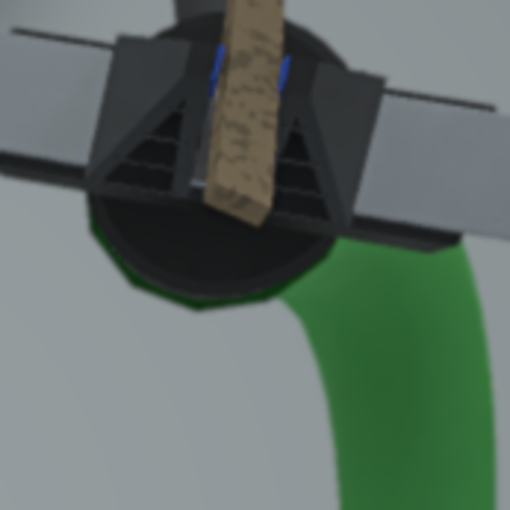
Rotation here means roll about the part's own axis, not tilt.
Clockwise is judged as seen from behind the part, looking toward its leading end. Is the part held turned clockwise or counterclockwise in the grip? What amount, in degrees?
17.6 deg counterclockwise
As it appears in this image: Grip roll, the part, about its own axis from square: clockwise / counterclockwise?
Clockwise
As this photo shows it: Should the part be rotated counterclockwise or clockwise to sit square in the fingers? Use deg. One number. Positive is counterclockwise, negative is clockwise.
17.6
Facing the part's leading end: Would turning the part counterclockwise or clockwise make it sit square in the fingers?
Counterclockwise
